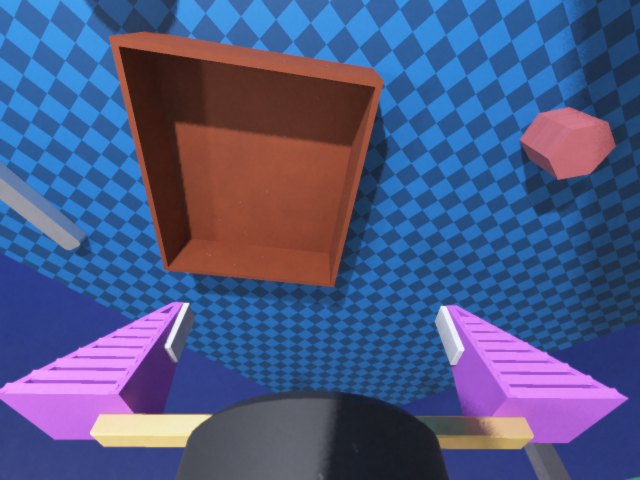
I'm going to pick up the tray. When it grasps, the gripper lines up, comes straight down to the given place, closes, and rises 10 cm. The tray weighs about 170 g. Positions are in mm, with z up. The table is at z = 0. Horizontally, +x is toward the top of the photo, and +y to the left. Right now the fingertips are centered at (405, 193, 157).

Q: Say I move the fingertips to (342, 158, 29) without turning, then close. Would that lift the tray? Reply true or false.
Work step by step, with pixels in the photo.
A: Open fingertips: (297, 243) and (415, 245)
Their height above the table: 29 mm
Way in: clear.
The fingers overlap it by 17 mm from their tips.
Width at the pads: 4 mm
Once gripped, the pads press on it head-on.
Weight: about 170 g
Center of mass: (258, 176), 89 mm horizontally from the middle of where it's gripped
The pads can hold that.
Answer: true

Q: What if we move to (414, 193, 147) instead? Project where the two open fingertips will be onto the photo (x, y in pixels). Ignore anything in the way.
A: (194, 280) and (433, 283)

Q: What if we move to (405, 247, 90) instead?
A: (140, 223) and (314, 225)

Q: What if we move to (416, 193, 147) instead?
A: (193, 276) and (435, 279)

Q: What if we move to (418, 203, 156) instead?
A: (160, 287) and (418, 291)
